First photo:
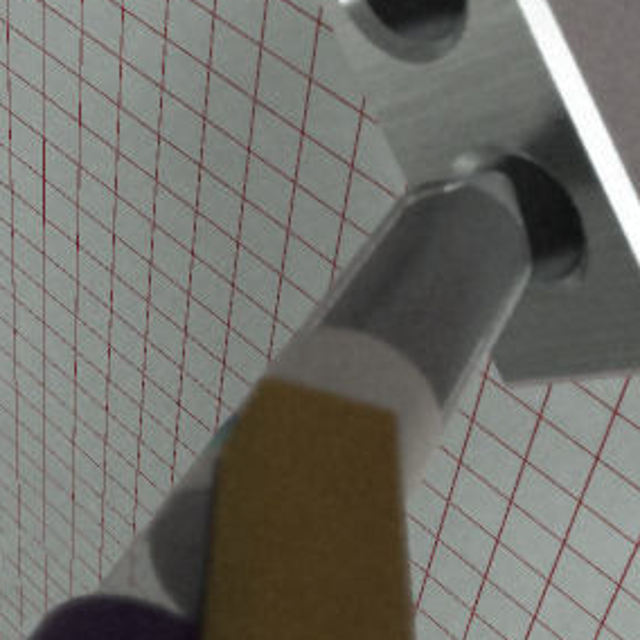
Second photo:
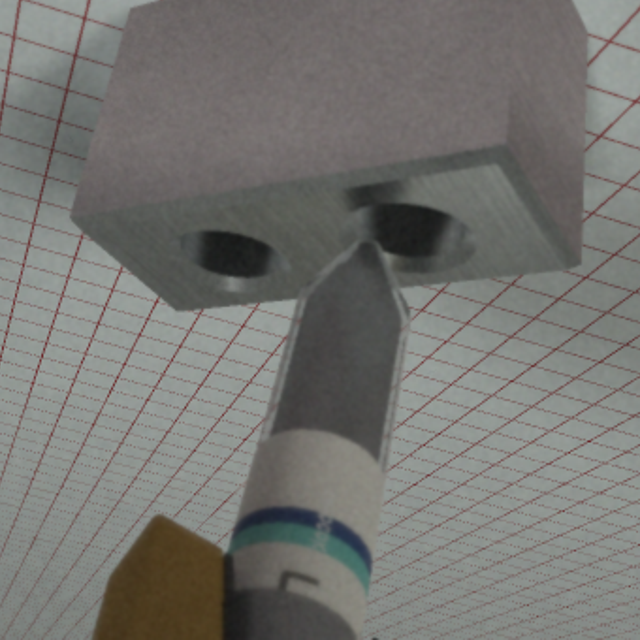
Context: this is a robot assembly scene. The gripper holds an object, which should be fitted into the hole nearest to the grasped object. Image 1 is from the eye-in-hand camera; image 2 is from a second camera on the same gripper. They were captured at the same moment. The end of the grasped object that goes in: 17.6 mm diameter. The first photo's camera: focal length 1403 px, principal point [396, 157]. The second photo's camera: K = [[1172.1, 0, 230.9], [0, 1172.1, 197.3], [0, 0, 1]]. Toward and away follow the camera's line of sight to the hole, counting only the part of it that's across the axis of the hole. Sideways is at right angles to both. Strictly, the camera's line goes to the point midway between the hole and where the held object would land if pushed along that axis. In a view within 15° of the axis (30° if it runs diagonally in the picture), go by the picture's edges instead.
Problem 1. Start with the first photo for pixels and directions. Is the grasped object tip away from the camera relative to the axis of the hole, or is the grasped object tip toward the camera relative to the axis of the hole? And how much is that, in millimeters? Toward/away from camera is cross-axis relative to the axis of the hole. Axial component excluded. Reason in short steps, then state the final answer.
The first photo: leading end at [496, 188], hole at [514, 226]
The second photo: leading end at [367, 248], hole at [406, 239]
Let g be the gap along the axis, d the offset away from the first photo's camera, and s the offset downward in the first photo
s ≈ -5.1 mm
In the first photo it looks -1.0 mm out along the axis: 0.73 g + 0.68 d + 0.01 s = -1.0
In the second photo it looks -6.1 mm across the axis (right is positive): 0.67 d + 0.74 s = -6.1
Solving: g = 1.9 mm, d = -3.5 mm
Final answer: Toward, 3.5 mm

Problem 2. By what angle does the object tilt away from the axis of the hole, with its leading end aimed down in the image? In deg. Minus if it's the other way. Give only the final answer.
-12

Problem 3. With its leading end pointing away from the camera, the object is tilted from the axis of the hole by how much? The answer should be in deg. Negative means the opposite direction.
+17

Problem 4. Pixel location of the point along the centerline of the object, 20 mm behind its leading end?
[444, 267]

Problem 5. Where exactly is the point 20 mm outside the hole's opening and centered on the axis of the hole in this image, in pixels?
[412, 300]

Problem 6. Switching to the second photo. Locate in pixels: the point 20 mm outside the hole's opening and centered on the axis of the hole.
[393, 351]

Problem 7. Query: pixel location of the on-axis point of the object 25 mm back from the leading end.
[343, 356]

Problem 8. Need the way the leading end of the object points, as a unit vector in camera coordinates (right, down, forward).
[0.23, -0.60, 0.77]

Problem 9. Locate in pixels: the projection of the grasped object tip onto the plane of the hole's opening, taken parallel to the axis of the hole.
[368, 238]

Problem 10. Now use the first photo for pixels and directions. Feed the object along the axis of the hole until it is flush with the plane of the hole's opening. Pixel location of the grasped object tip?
[505, 181]
